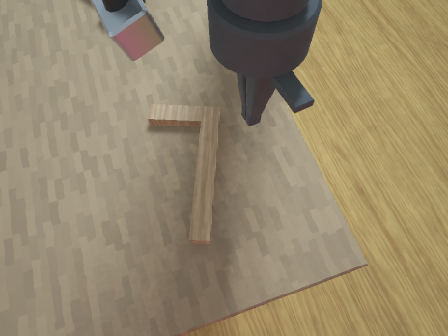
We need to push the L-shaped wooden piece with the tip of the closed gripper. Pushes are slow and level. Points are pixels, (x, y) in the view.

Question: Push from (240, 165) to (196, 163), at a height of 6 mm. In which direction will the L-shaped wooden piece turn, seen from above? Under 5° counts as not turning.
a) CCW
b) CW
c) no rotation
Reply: b
